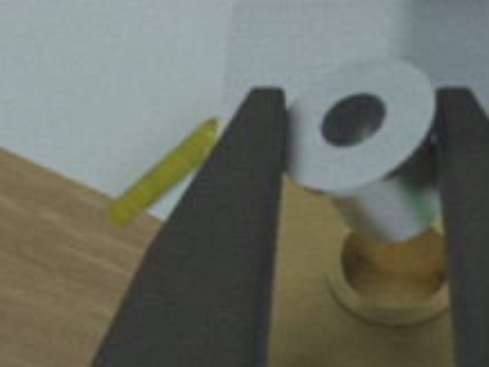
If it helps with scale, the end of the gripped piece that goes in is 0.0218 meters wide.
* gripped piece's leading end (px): (395, 193)
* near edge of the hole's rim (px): (393, 308)
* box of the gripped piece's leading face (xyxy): [343, 148, 450, 242]
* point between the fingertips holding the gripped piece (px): (360, 104)
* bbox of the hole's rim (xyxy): [340, 213, 450, 308]
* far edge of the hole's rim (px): (397, 212)
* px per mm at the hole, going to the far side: 4.1
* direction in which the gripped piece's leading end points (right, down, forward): [0.36, 0.67, 0.65]
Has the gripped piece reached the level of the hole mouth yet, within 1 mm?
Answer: no
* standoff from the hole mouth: 24 mm
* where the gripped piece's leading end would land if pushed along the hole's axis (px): (393, 261)
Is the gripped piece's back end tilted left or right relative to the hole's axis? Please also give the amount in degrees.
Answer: left, 20.5°
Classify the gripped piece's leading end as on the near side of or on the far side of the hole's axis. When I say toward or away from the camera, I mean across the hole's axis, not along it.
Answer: near side
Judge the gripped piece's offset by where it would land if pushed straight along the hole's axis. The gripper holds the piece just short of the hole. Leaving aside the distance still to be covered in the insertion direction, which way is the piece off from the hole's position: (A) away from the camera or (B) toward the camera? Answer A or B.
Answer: B
